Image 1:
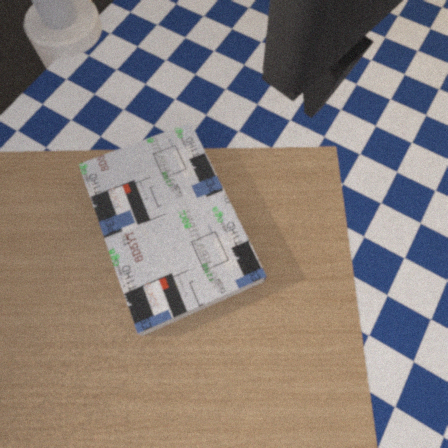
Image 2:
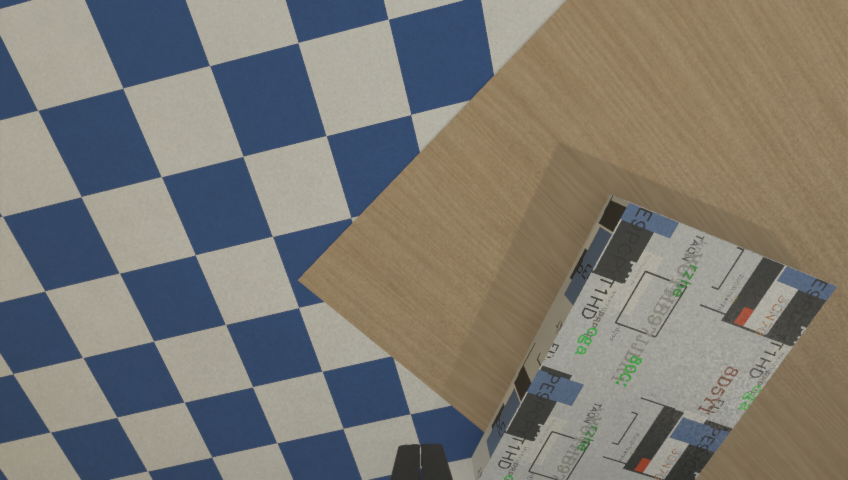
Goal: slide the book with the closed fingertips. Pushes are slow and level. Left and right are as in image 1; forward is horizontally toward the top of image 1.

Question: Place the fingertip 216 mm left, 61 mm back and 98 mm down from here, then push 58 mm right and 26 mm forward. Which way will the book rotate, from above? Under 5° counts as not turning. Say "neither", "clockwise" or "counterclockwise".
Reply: clockwise
